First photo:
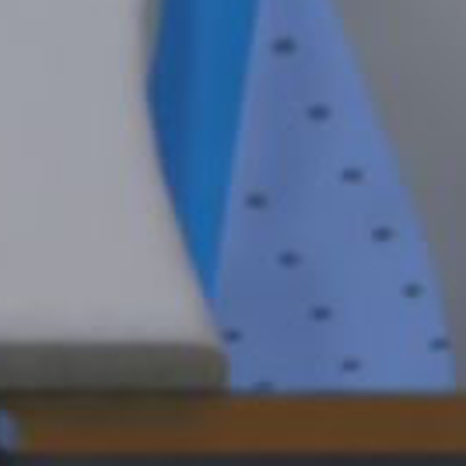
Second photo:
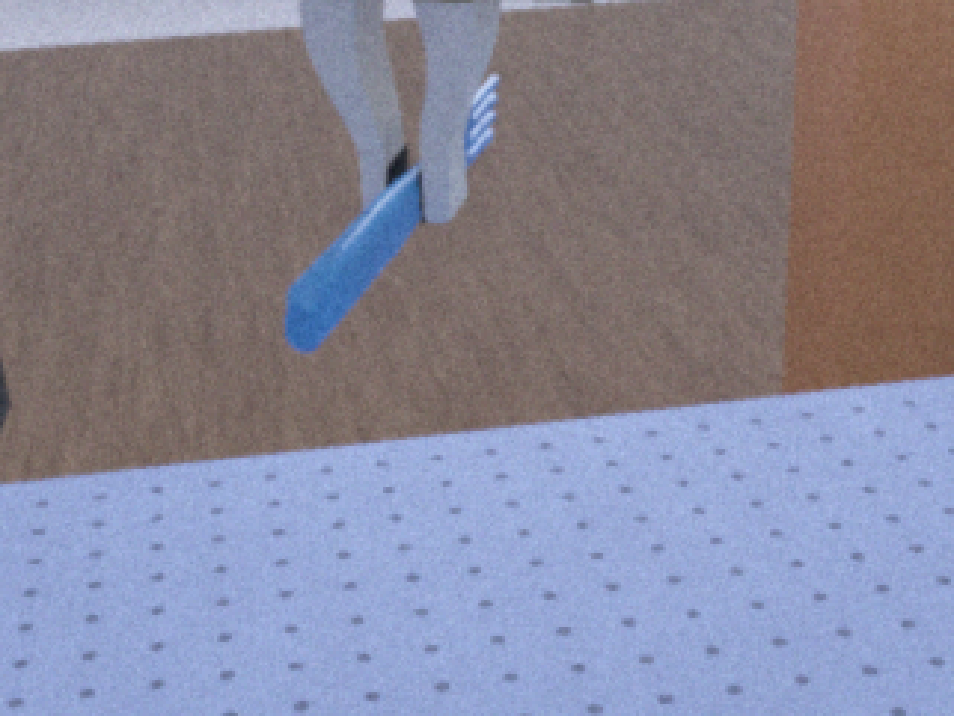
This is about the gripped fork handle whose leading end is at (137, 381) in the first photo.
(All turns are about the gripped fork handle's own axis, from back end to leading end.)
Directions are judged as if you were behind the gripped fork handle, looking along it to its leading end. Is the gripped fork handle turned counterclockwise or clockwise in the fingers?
counterclockwise
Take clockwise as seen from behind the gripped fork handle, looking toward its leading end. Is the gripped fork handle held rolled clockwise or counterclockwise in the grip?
counterclockwise
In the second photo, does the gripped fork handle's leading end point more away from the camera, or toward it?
toward
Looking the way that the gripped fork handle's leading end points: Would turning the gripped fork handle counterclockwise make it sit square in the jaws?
no
